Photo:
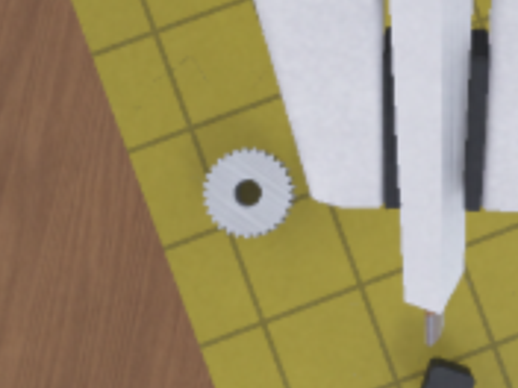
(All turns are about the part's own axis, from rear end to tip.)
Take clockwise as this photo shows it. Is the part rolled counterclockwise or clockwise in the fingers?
clockwise
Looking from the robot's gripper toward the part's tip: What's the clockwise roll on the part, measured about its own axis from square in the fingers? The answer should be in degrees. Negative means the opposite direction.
22.4
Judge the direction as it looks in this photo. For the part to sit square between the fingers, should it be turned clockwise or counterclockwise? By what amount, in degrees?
counterclockwise, 22.4°
